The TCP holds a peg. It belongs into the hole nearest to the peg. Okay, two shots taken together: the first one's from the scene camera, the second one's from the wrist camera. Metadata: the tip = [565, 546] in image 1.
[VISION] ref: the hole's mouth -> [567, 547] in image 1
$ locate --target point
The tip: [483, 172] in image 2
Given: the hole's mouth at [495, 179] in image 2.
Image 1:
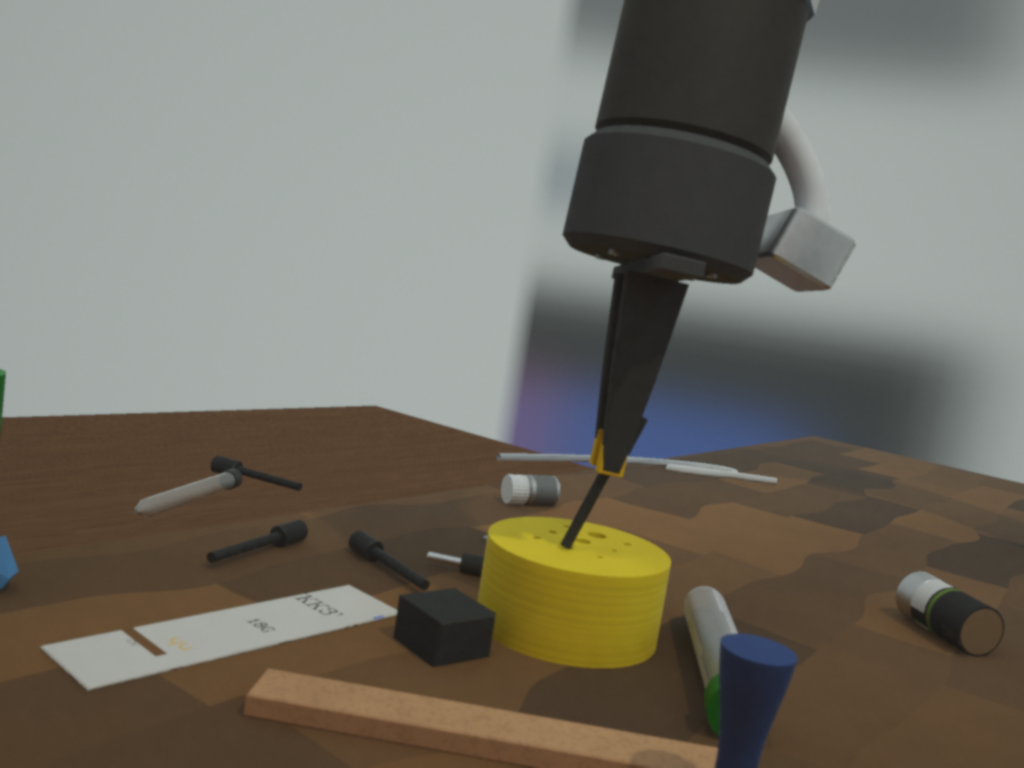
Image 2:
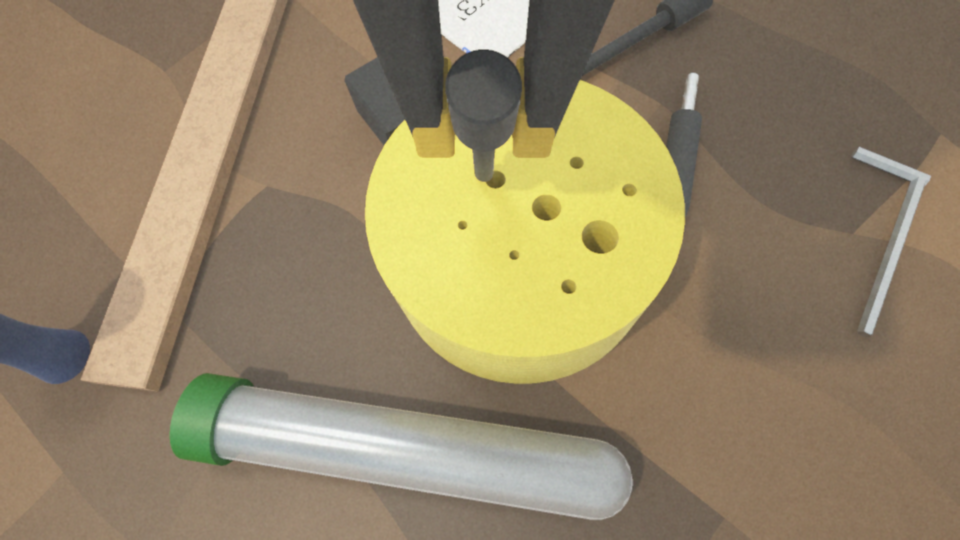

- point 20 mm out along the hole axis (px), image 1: [575, 502]
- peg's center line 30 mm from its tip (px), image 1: [598, 485]
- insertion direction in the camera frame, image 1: [-0.15, 0.98, 0.12]
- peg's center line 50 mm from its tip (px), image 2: [483, 115]
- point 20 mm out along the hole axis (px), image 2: [493, 135]
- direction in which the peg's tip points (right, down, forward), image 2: [0.00, 0.03, 1.00]
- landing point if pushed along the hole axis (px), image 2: [483, 174]
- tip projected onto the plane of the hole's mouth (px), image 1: [564, 548]

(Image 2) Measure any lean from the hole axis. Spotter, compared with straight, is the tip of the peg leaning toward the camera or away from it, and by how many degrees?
Away from the camera, 19.8°

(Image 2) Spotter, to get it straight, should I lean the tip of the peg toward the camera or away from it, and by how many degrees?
Toward the camera, 19.8°

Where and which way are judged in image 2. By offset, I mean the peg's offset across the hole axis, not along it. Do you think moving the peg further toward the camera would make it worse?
No

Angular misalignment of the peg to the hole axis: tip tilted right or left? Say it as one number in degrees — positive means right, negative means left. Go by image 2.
-1.4

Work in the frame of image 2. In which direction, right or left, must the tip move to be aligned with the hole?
right

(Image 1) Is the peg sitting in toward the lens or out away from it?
in

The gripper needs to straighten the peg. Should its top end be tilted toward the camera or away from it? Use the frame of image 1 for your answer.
toward
